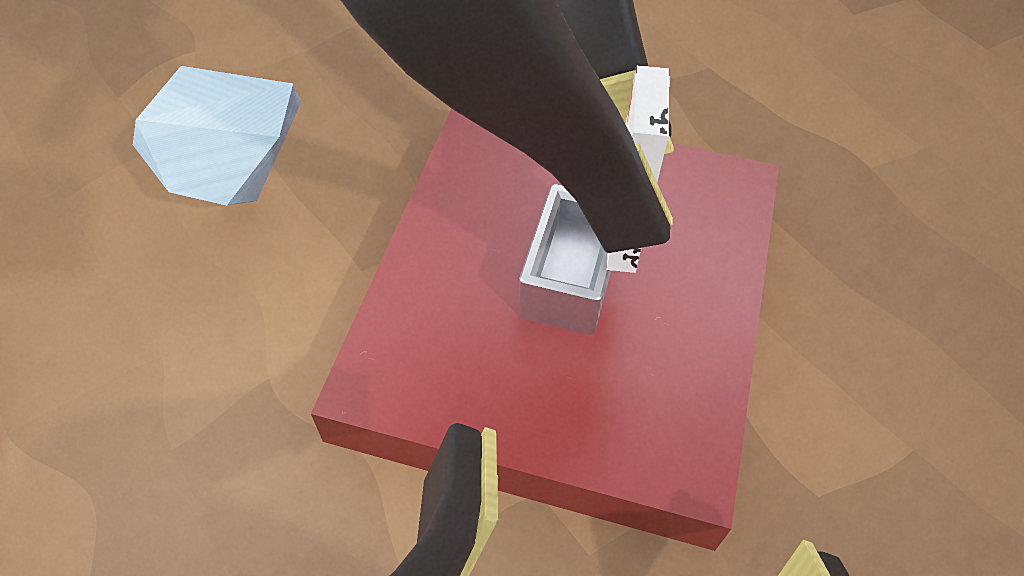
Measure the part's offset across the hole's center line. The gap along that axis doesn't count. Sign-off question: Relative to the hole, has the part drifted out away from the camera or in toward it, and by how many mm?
In toward the camera, 0.8 mm
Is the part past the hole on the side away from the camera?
No
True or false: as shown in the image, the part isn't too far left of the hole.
True
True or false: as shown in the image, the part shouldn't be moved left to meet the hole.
False
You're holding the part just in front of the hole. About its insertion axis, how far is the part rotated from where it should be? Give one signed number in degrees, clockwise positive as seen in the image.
-9°
